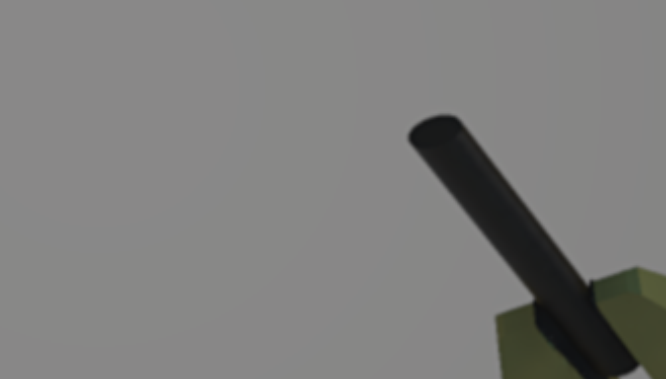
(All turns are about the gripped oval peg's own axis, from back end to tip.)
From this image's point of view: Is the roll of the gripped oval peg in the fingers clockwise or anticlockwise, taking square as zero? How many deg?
clockwise, 18 degrees
